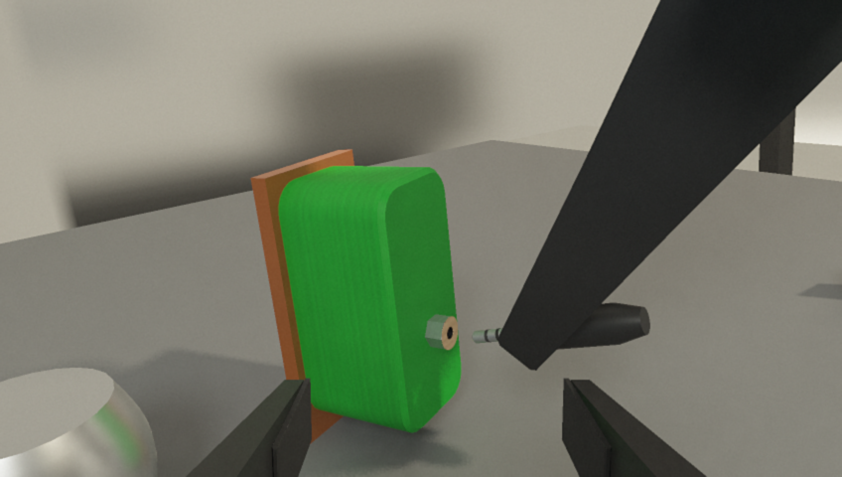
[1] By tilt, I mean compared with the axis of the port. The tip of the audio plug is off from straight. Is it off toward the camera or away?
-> away
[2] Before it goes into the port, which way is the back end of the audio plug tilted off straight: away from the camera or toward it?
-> The back end is tilted 7° toward the camera.
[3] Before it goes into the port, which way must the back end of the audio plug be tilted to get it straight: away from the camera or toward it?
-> The back end must be tilted 7° away from the camera.
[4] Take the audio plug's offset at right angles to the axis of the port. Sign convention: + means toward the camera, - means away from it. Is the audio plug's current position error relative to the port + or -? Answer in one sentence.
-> The error is +.
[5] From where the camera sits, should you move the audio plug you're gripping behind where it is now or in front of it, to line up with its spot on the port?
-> Behind
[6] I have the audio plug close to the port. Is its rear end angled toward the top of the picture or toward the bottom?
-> Top
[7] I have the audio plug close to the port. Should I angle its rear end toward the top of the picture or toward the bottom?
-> Bottom
